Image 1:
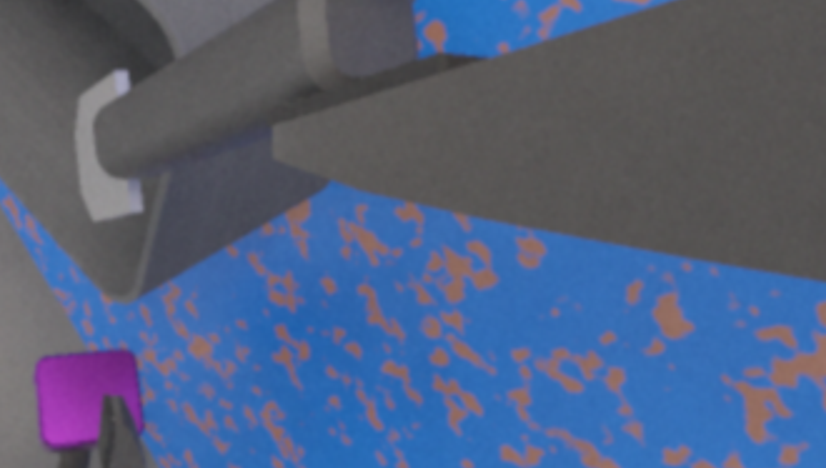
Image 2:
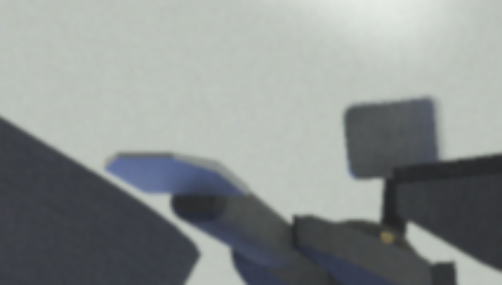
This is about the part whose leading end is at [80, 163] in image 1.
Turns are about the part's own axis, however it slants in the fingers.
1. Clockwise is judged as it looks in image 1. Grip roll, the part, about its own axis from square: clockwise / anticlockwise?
anticlockwise
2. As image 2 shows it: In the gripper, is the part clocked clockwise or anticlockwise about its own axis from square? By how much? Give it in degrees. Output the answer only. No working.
clockwise, 7°
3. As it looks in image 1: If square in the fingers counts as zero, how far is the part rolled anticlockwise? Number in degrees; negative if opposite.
+7
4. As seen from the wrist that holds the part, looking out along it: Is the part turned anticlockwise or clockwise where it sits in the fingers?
anticlockwise
